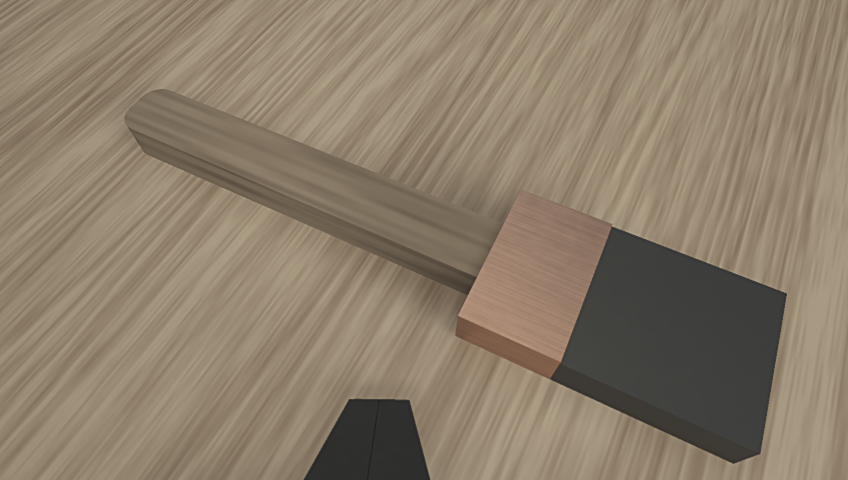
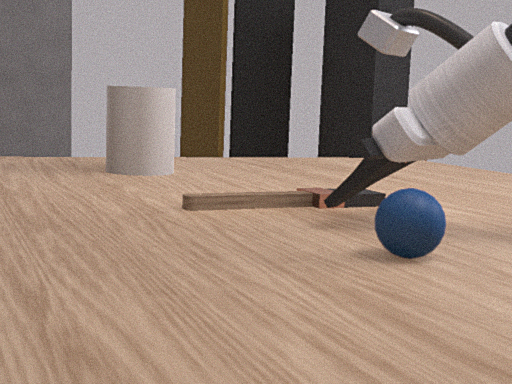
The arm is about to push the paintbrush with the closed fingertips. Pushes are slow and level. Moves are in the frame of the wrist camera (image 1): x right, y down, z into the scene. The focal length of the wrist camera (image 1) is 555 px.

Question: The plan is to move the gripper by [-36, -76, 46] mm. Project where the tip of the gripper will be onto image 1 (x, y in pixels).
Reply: [277, 120]

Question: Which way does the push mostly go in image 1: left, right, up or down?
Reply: up

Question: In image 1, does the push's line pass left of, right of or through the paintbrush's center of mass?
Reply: Left of it

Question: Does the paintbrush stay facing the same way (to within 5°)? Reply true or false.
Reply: false
